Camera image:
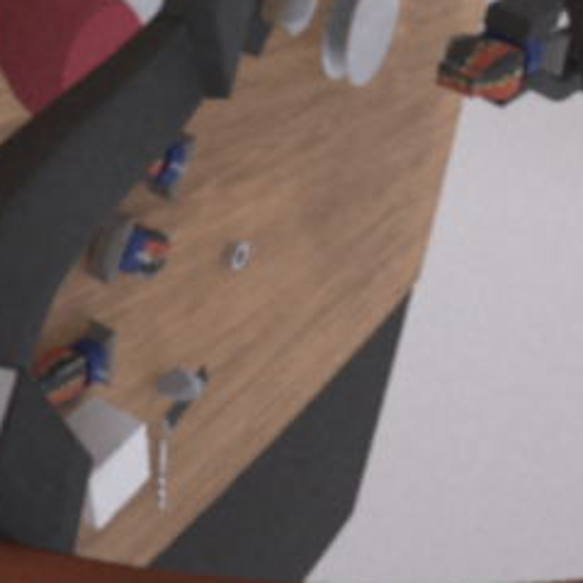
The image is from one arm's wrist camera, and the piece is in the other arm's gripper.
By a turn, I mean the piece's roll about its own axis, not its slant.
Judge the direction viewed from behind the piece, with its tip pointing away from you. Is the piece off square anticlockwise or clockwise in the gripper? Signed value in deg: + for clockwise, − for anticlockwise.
+7
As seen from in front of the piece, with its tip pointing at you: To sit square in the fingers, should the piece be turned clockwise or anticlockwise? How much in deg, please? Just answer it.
clockwise, 7°
